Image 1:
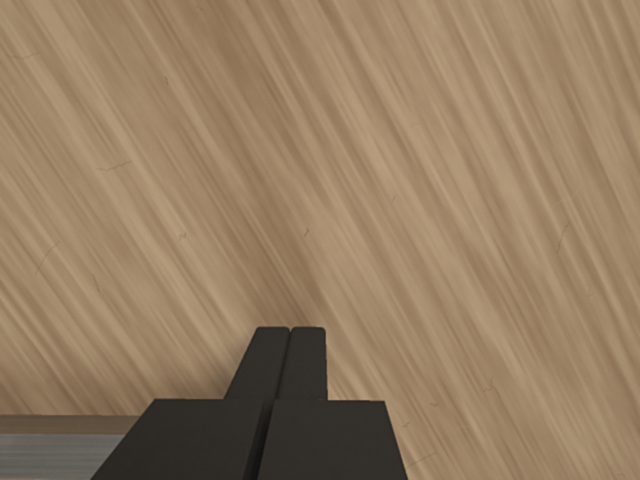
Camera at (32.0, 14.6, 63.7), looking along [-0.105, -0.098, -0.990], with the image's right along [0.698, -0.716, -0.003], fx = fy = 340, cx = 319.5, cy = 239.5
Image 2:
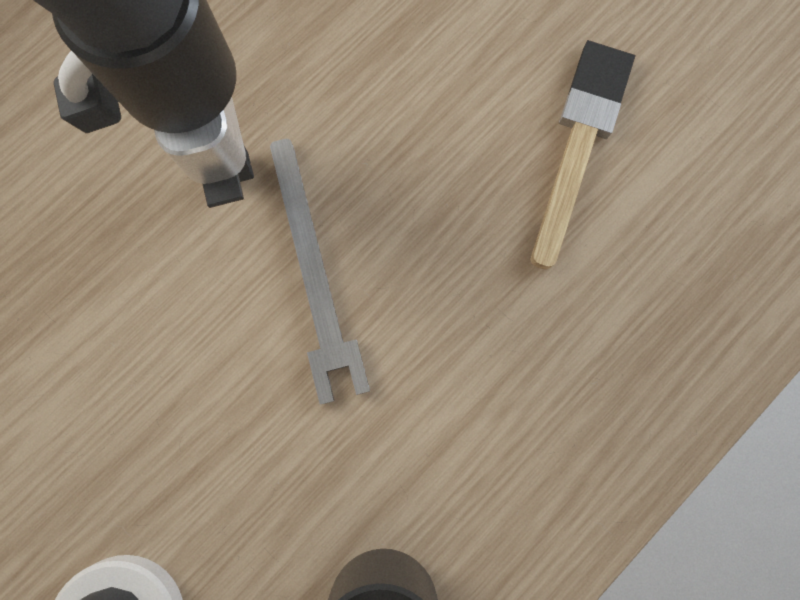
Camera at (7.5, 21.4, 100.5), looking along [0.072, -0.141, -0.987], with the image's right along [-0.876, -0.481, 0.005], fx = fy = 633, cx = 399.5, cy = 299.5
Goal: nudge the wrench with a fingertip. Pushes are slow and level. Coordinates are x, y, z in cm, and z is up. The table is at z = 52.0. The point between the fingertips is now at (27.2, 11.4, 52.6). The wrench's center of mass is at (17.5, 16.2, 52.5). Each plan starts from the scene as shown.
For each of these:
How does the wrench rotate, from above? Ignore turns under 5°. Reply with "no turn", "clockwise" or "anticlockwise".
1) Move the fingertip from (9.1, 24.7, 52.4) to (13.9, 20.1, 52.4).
no turn
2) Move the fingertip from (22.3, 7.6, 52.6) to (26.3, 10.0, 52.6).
anticlockwise
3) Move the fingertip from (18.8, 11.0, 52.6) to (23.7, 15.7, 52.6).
anticlockwise
